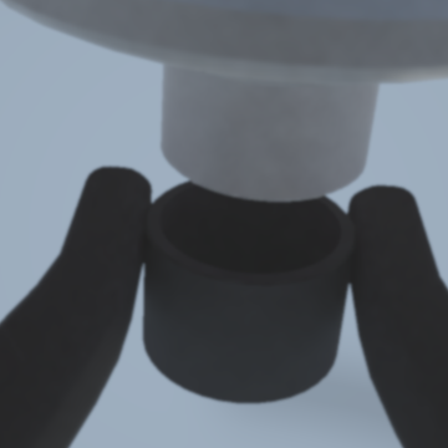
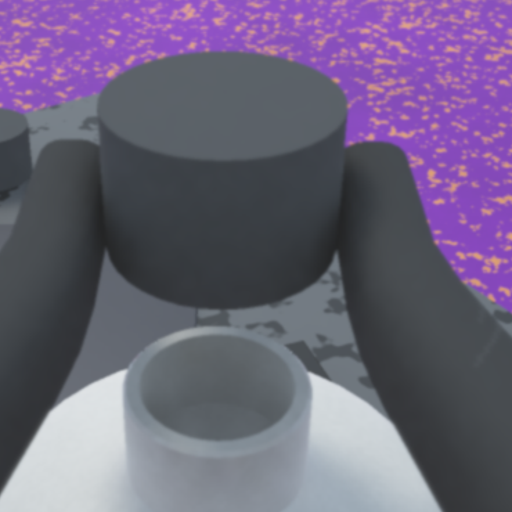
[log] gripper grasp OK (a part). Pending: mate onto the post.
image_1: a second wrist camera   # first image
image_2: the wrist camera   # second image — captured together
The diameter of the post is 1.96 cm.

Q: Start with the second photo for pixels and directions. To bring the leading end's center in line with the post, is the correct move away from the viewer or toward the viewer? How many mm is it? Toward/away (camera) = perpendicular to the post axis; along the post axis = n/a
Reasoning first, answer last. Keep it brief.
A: The second photo: leading end at (221, 241), post at (217, 383)
The first photo: leading end at (250, 222), post at (263, 151)
Let g be the gap along the axis, d the offset away from the second photo's camera, and s the offset to the right in the second photo
s ≈ 0.2 mm
In the second photo it looks 14.4 mm out along the axis: 0.74 g + 0.67 d = 14.4
In the first photo it looks 7.9 mm out along the axis: 0.9 g - 0.44 d + 0.02 s = 7.9
Solving: g = 12.5 mm, d = 7.7 mm
=> 7.7 mm toward
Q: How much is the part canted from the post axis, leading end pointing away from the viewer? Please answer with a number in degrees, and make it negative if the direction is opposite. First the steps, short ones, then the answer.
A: If it were straight, the part would be seen about 56° from end-on
It's seen about 56° from end-on
Its tail end leans 56 - 56 = 0°
=> 0
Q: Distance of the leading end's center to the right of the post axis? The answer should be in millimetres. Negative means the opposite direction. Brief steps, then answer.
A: Leading end at (221, 241), post at (217, 383)
Gap along the axis ≈ 12.5 mm
Pushed straight on, it lands at (219, 336)
Its miss has a component of 2.0 px to the right
Scale that way ≈ 9.41 px/mm
Offset = 2.0 / 9.41 = 0.2 mm
=> 0.2
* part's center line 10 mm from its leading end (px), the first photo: (244, 295)
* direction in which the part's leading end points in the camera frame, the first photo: [0.06, -0.85, -0.53]
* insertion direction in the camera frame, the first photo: [0.07, -0.85, -0.53]
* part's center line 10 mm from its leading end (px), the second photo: (221, 156)
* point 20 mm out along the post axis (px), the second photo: (219, 219)
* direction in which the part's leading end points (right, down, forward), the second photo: [0.01, 0.85, 0.52]
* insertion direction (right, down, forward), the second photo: [0.00, 0.85, 0.52]
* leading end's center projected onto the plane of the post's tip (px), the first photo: (260, 118)
